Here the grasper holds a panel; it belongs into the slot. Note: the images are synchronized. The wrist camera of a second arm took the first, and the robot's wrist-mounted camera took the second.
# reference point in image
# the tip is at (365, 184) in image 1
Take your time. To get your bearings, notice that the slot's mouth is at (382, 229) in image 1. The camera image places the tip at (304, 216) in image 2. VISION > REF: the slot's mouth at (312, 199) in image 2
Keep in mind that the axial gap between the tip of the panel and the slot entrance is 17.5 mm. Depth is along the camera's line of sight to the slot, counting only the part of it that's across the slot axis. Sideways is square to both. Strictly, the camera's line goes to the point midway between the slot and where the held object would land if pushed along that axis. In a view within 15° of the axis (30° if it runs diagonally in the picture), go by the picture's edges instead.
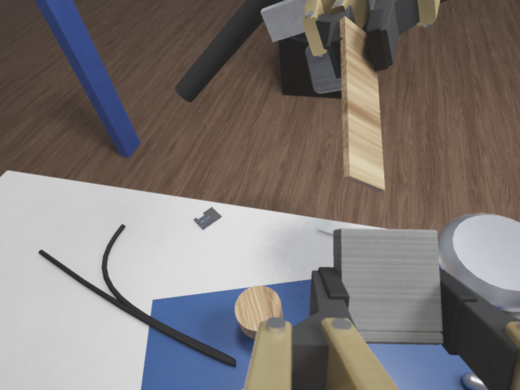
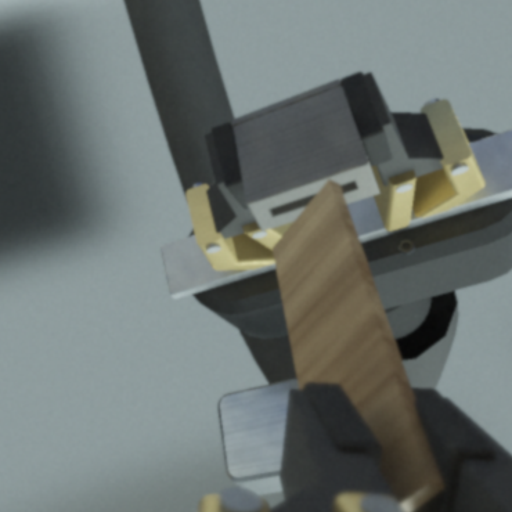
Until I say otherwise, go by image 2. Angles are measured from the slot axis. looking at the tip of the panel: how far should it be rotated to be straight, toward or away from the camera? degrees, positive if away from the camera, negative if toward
-11°

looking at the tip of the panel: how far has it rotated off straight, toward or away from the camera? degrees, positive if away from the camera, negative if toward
+11°

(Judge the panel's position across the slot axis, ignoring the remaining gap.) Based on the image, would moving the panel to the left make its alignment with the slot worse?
Yes

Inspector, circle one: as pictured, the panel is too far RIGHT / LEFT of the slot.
Left

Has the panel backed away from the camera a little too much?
No

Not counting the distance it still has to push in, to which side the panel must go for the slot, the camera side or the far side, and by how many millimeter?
To the far side, 14 mm.

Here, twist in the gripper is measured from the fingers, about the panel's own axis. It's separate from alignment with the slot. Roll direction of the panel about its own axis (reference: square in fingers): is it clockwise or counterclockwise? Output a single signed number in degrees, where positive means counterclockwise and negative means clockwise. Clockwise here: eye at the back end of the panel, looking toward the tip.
-24

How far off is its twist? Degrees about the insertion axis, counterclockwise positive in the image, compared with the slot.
+36

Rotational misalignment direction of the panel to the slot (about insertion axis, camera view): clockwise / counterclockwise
counterclockwise
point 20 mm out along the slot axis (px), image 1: (380, 170)
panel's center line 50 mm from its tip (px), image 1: (360, 73)
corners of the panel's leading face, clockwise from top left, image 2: (329, 178), (339, 183), (282, 252), (272, 247)
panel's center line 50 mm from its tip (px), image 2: (351, 393)
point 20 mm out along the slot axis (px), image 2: (328, 260)
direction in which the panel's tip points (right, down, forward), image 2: [0.07, -0.59, 0.81]
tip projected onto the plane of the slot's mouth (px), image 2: (291, 163)
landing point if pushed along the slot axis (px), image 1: (366, 231)

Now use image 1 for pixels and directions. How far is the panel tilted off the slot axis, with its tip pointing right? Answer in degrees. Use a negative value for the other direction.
1
